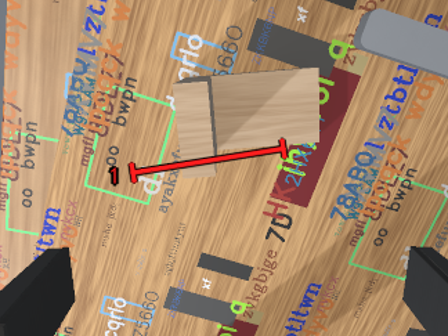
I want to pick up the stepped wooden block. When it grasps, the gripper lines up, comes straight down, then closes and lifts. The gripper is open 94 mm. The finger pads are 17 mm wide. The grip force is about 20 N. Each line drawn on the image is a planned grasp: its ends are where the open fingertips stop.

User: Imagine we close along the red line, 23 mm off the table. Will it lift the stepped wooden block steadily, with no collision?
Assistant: Yes.
